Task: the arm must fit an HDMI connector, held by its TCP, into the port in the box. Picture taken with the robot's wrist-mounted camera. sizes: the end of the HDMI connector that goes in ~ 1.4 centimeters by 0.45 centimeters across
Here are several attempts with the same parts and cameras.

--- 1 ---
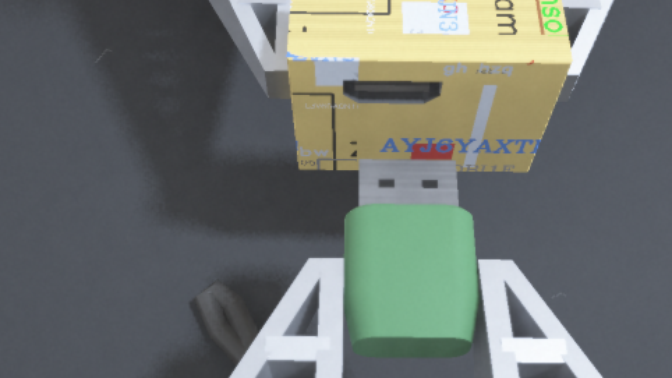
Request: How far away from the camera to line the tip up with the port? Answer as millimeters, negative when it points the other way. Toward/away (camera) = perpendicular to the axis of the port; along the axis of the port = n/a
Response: -4
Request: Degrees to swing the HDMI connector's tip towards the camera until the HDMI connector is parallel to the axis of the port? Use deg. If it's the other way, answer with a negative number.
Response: -2
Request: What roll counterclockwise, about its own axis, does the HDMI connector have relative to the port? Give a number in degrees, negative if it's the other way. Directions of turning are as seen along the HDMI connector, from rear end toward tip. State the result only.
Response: 0
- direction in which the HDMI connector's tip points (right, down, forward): [0.00, -0.89, 0.46]

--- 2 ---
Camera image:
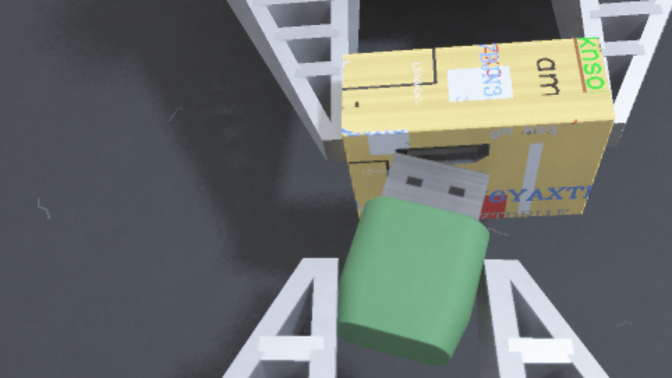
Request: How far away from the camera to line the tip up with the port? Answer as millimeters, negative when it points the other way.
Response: 5
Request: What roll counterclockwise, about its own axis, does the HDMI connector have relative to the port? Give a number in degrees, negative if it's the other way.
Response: -4
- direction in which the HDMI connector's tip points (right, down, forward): [0.28, -0.85, 0.44]

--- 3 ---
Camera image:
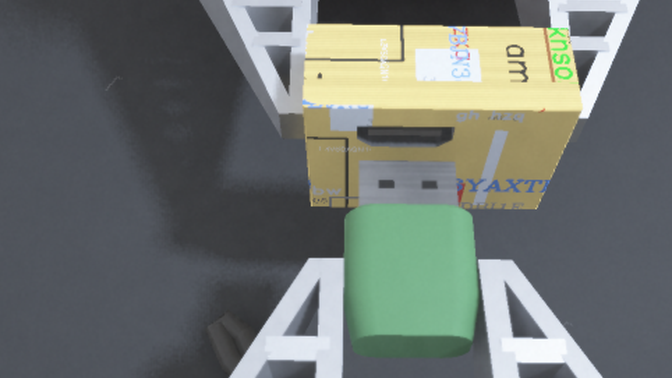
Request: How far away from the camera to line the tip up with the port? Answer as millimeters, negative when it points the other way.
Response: 0
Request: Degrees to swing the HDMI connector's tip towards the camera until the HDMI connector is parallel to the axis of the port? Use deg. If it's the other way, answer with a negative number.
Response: 0
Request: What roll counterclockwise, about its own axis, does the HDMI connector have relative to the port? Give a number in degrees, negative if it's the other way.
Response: 0
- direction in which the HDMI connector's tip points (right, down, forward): [0.00, -0.88, 0.48]

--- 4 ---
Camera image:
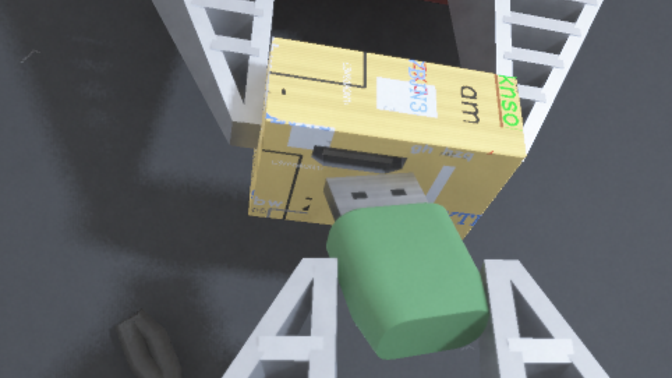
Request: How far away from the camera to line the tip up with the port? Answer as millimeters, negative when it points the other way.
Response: 1
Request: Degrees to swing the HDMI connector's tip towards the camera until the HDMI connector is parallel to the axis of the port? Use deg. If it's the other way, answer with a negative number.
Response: 11
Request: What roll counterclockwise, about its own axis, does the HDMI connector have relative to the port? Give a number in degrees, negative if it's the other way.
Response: -1
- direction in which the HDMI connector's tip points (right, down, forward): [-0.30, -0.73, 0.61]

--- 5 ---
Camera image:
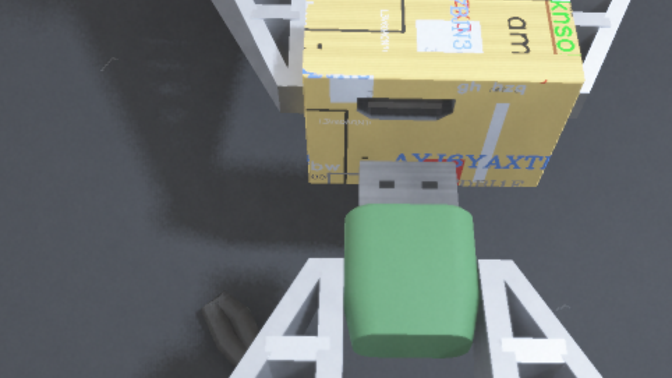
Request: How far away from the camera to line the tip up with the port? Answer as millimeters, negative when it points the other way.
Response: -3
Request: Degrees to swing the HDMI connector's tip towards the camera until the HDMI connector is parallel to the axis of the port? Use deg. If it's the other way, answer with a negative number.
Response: 1
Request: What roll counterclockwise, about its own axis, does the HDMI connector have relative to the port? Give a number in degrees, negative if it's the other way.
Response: 1
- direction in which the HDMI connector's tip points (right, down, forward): [0.01, -0.87, 0.49]

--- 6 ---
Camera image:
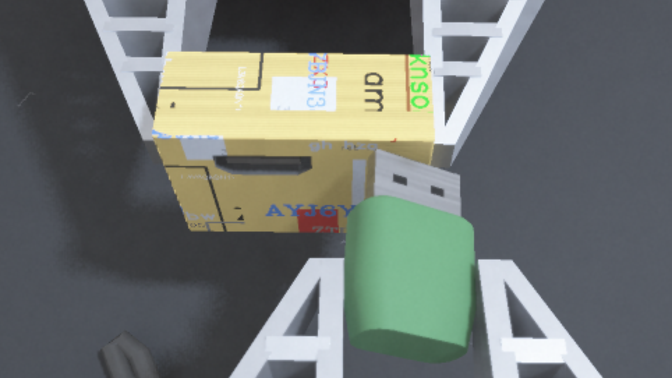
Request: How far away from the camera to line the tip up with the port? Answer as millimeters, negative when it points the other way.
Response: 2
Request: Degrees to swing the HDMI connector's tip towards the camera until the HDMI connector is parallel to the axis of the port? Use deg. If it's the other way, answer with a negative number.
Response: 0
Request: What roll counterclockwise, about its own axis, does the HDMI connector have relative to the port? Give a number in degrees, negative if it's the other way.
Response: -25
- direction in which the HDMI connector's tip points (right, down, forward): [0.05, -0.88, 0.48]

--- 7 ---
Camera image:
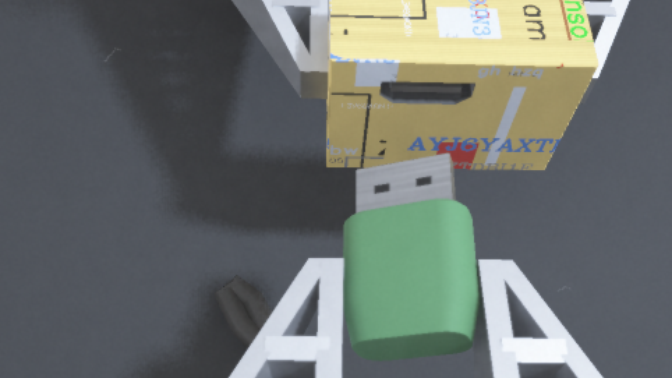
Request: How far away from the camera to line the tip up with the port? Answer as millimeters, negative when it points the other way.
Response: 0
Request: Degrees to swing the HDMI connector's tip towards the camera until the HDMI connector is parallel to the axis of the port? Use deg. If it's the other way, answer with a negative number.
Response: 0
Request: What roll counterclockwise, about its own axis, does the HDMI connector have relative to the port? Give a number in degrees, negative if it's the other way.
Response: 22
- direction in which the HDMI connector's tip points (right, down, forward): [0.00, -0.88, 0.48]

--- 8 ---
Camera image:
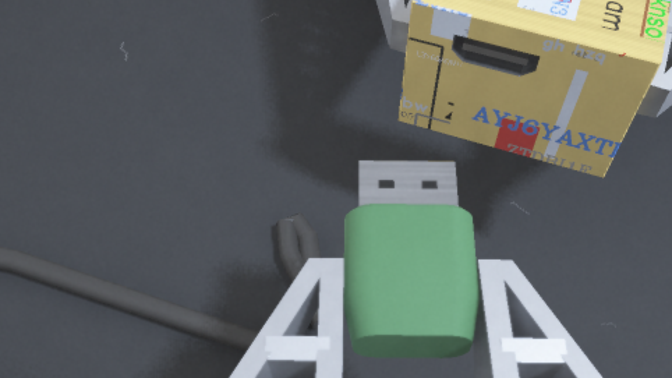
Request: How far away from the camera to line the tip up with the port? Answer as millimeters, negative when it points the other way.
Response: -1
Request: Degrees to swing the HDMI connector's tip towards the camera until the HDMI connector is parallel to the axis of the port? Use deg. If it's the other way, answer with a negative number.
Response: -4
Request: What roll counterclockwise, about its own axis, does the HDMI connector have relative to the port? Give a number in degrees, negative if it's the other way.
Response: 0
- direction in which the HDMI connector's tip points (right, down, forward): [0.00, -0.88, 0.48]
